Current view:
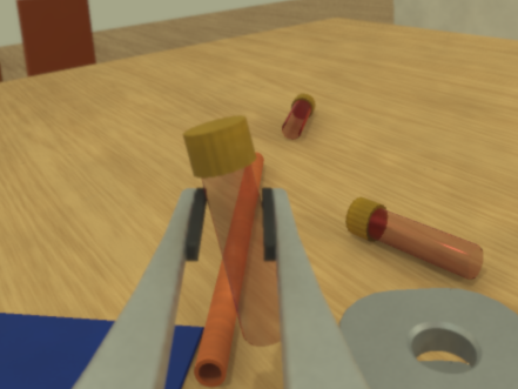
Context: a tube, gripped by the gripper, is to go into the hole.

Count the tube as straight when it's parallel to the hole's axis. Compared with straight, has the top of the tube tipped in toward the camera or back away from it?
It has tipped 7.1 degrees back away from the camera.

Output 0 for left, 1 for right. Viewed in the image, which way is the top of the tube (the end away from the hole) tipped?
0

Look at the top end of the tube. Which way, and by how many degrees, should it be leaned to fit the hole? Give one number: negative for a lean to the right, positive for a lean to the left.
-11.7°

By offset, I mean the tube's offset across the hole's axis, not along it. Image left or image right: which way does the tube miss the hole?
Image left

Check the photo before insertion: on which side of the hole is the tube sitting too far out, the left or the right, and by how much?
The left, 36.6 mm
